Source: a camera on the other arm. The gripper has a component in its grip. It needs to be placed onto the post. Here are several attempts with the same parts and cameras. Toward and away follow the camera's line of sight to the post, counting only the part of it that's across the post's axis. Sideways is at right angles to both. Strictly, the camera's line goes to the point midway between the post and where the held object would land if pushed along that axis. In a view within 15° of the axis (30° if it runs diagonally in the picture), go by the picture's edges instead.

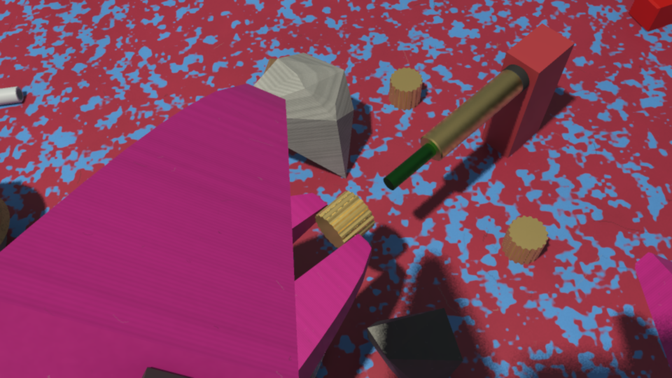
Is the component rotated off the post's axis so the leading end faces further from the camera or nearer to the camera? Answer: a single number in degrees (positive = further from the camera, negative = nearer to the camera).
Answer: 0.0
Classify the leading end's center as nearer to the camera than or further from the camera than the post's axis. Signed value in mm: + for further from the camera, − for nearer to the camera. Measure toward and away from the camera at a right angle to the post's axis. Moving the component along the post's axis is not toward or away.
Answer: 0.0
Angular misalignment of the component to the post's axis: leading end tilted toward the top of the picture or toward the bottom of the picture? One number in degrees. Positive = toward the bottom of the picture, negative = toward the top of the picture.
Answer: 0.0
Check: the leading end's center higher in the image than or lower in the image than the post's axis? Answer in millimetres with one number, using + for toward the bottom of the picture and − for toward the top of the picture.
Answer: 0.0
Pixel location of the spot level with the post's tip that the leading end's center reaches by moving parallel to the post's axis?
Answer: (388, 184)
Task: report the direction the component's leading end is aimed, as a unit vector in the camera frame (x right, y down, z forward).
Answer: [0.74, -0.59, 0.32]

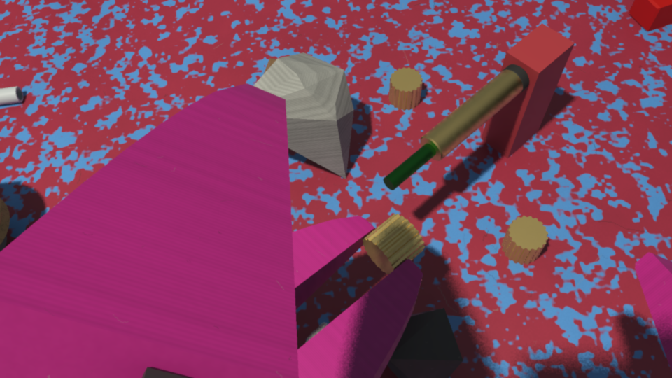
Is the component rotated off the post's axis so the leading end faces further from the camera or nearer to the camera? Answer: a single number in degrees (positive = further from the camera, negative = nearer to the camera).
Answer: -0.8
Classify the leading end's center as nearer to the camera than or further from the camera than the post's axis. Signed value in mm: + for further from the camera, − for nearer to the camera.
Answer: -7.8
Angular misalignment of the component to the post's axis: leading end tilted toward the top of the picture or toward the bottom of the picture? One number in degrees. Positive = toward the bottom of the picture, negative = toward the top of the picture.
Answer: +1.4
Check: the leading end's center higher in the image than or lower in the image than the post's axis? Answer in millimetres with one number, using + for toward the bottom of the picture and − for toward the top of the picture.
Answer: +20.4
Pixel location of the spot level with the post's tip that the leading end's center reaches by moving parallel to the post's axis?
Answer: (426, 216)
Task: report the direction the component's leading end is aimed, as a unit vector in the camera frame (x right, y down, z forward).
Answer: [0.76, -0.57, 0.31]

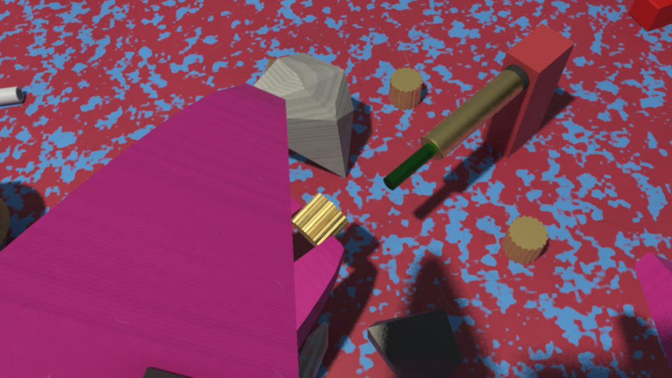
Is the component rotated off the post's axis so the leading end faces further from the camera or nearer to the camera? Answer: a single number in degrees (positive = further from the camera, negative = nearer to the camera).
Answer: -8.8
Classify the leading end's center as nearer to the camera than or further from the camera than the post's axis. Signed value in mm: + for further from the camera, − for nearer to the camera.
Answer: +9.8
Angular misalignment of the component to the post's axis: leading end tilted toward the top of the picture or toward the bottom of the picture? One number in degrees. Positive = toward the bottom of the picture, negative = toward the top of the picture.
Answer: -6.4
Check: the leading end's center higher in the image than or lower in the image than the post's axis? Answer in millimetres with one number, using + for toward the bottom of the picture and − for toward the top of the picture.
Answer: -7.3
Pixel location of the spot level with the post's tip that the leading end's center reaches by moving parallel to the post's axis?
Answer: (371, 176)
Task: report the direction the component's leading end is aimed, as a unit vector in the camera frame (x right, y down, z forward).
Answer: [0.69, -0.70, 0.18]
